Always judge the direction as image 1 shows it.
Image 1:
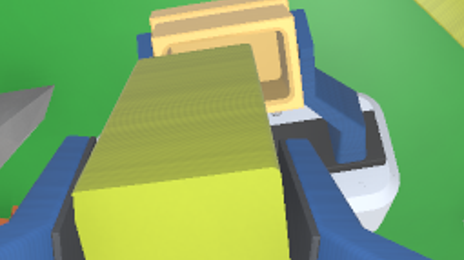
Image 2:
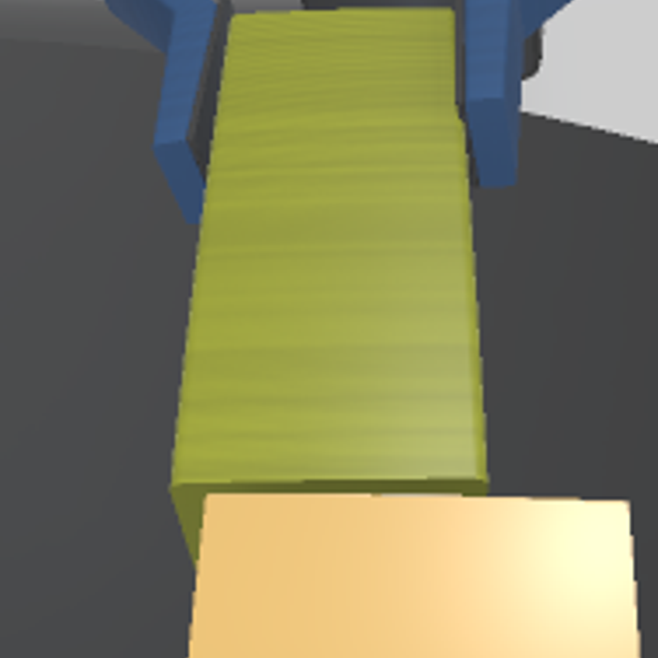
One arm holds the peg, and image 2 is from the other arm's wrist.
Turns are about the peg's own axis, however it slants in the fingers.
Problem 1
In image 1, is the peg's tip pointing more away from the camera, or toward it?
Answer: away
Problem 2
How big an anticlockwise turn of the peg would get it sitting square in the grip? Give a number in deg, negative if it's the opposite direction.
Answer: -10
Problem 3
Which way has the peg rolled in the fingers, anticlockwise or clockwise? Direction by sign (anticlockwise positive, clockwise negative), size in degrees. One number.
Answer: 10
